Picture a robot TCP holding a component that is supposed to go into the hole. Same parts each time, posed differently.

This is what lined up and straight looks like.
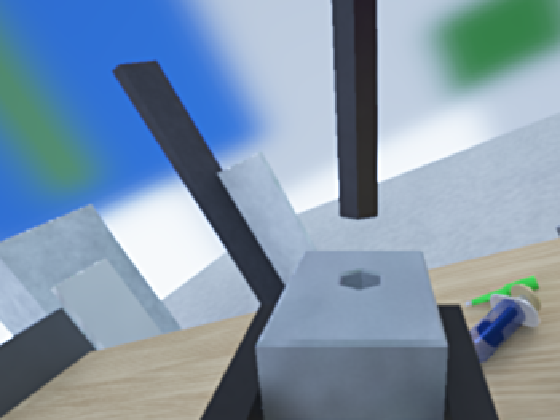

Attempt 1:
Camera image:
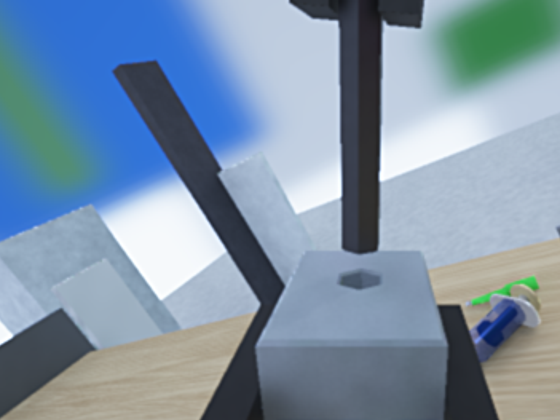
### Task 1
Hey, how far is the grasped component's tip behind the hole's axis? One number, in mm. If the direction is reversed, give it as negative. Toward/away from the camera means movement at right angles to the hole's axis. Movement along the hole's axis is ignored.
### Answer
3.0
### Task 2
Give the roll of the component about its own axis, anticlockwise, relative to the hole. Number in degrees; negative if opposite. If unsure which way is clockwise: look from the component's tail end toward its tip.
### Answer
-5
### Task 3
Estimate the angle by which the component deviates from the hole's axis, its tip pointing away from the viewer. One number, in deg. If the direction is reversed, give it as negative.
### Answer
-1
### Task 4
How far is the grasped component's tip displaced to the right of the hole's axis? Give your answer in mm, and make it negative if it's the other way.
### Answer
0.2

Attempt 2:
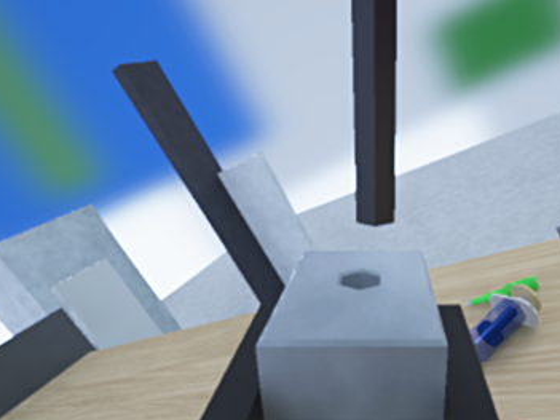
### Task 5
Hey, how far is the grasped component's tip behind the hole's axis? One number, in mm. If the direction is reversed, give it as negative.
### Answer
-1.1
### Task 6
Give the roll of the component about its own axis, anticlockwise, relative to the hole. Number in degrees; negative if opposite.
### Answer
0
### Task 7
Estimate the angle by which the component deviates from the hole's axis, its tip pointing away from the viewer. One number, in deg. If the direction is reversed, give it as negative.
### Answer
0
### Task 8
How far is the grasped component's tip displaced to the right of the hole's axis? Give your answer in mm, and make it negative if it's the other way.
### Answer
3.3

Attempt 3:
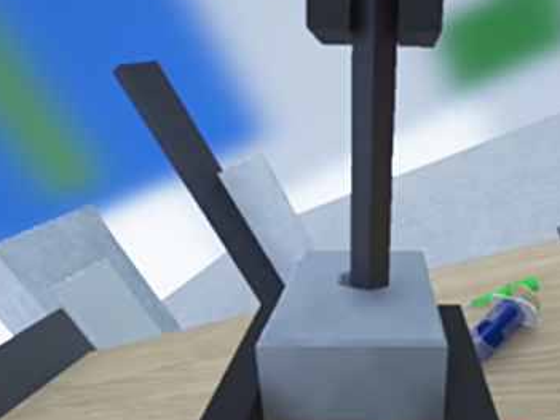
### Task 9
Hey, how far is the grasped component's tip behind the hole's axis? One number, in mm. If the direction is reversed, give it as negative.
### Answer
-5.2
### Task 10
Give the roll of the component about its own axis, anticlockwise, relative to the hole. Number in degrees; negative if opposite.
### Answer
-2
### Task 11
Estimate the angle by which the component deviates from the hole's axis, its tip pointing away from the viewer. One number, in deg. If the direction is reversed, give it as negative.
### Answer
-3
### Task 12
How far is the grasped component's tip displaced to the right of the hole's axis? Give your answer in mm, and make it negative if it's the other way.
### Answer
1.9

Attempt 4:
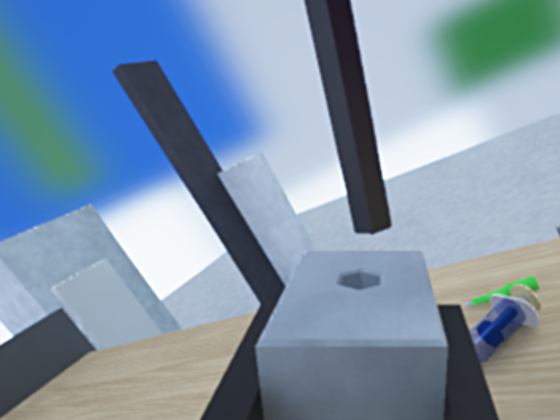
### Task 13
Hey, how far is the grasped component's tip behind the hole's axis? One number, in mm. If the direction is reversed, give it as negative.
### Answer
0.0
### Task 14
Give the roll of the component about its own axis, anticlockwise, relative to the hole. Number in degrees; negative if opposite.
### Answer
0
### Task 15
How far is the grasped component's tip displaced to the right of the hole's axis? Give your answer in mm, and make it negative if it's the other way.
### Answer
2.9

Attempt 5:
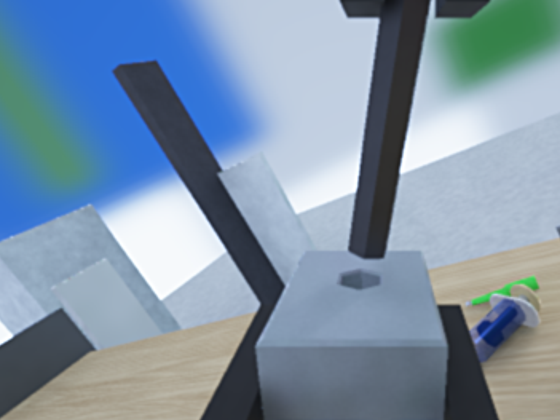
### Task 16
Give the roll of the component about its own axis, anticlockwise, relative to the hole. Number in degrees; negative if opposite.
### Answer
-7
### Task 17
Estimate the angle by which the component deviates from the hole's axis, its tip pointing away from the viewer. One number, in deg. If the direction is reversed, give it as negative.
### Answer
4
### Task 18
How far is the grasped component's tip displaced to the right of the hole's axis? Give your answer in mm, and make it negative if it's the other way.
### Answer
1.5

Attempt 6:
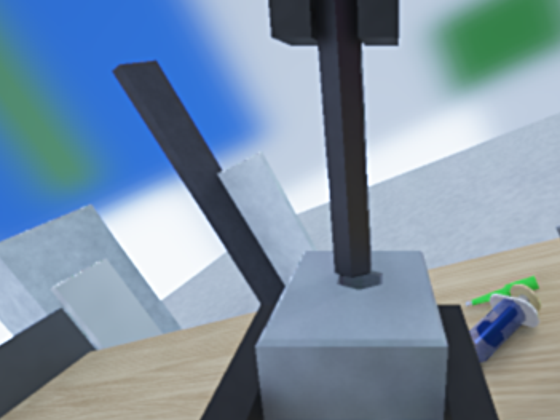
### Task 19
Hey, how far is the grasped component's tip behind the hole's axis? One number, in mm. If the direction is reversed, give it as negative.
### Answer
1.1
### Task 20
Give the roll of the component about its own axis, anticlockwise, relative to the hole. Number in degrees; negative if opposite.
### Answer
-2
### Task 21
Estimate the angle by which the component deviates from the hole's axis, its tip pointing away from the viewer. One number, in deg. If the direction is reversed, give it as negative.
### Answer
-2
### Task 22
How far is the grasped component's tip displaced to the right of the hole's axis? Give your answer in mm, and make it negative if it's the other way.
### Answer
-1.4

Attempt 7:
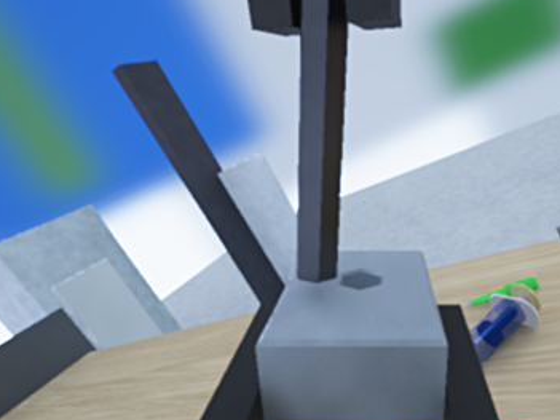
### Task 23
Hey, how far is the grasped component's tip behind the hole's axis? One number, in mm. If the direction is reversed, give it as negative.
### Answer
-4.5
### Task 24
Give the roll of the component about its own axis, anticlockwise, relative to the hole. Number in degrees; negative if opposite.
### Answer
14
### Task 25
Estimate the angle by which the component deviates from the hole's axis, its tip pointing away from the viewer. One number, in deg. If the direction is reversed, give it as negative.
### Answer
-3
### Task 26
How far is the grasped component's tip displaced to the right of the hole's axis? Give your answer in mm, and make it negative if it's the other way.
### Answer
-9.0
